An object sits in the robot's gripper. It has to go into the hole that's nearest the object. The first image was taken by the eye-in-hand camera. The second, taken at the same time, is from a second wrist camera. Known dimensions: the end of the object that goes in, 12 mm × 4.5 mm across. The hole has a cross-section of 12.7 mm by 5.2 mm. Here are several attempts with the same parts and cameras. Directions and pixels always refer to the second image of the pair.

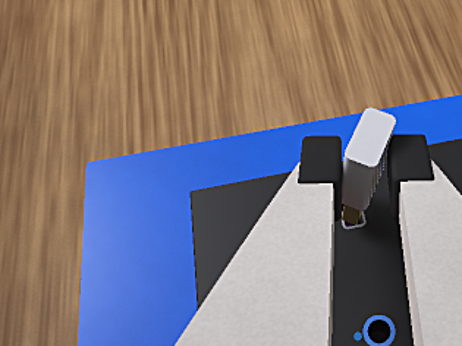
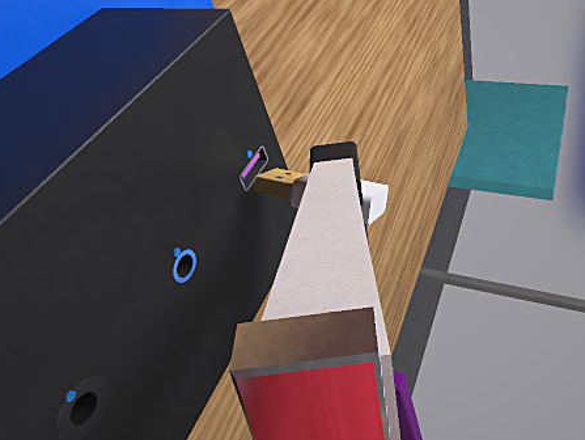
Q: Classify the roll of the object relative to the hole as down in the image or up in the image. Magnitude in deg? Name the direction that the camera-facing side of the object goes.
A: Up, 34°
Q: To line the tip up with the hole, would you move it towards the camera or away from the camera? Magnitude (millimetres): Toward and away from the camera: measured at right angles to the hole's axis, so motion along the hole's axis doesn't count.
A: 0 mm

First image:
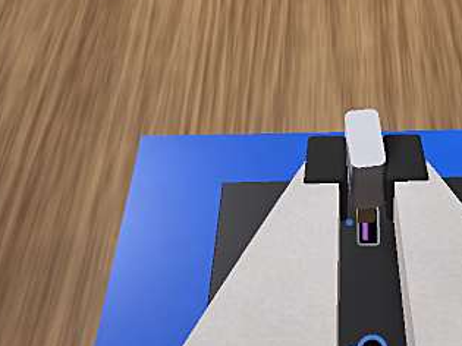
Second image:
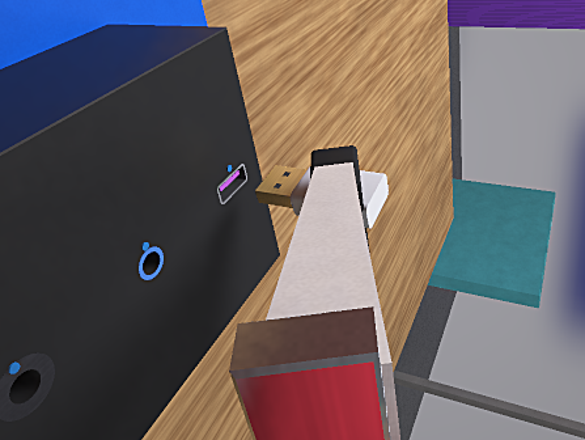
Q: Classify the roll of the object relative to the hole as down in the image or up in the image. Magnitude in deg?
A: Down, 6°
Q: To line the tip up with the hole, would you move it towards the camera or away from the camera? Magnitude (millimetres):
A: 0 mm
